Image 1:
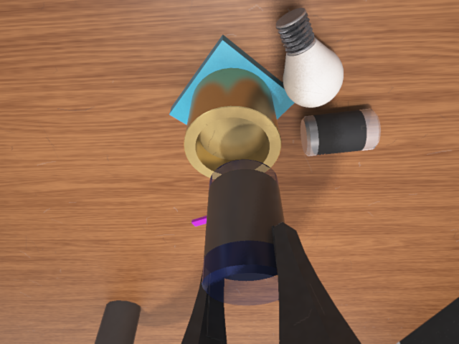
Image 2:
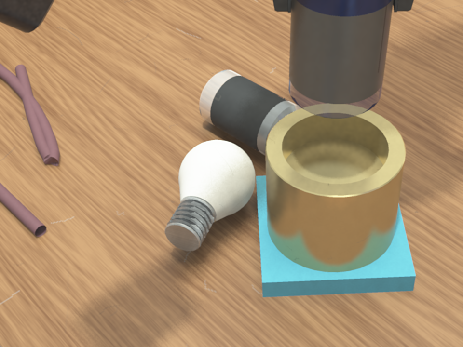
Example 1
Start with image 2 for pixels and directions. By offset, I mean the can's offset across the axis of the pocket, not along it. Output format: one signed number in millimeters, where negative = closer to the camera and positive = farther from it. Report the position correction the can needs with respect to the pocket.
-6.5
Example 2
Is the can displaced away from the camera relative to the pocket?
Yes
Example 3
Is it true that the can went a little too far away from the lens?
Yes
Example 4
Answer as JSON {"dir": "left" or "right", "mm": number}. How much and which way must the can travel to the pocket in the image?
{"dir": "right", "mm": 1.4}
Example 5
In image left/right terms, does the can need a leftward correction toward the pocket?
No
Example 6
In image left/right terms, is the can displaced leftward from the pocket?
Yes
